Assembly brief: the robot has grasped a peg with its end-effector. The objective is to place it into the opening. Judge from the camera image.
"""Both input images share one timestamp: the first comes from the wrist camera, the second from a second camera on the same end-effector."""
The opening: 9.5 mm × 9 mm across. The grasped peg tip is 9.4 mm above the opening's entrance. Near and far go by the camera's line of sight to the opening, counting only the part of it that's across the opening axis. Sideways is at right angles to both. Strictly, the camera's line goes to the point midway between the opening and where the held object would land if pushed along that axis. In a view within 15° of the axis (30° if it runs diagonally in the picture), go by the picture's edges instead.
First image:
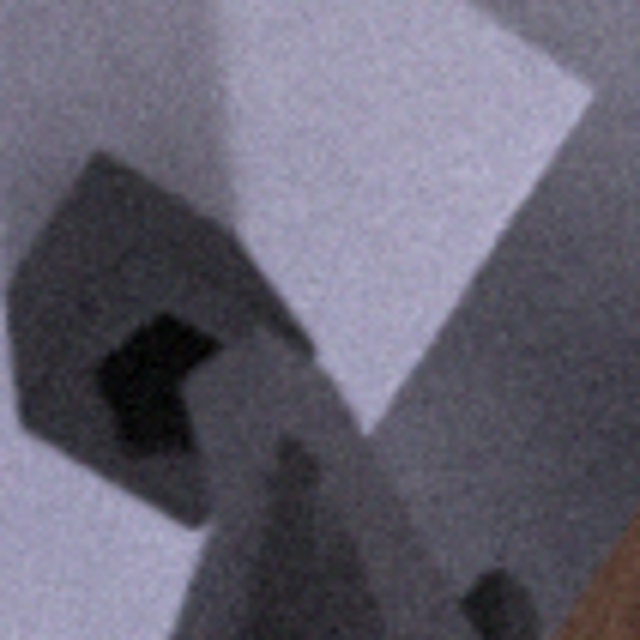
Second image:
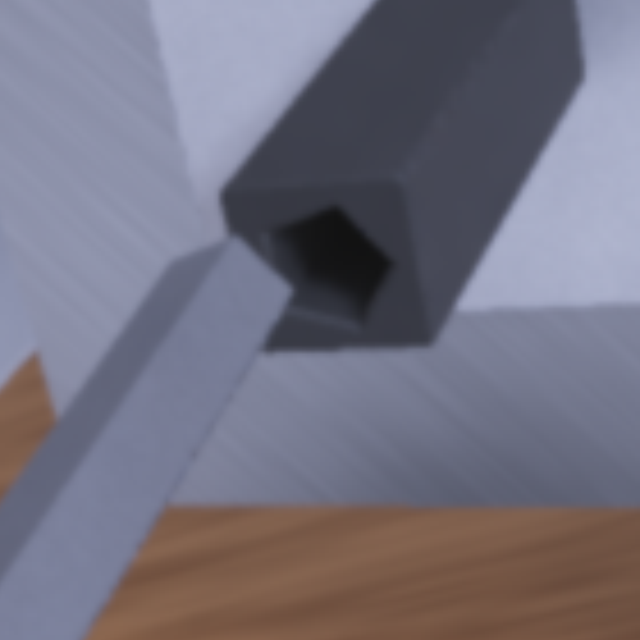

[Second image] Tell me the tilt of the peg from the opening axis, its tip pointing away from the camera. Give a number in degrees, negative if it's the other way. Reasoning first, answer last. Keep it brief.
If it were straight, the peg would be seen about 34° from end-on
It's seen about 36° from end-on
Its back end leans 36 - 34 = 2° away from the camera, so its tip points toward the camera
So: -2

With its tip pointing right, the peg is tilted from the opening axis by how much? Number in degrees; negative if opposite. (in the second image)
-2
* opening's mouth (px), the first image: (169, 386)
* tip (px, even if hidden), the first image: (257, 400)
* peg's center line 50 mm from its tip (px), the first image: (340, 615)
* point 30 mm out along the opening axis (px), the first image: (214, 495)
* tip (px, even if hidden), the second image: (232, 289)
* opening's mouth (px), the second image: (325, 268)
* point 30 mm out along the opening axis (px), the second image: (177, 485)
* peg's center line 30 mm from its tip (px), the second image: (69, 538)
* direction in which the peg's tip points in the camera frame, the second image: [0.40, -0.60, 0.69]
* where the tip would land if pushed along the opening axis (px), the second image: (276, 230)
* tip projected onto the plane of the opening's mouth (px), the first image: (241, 371)
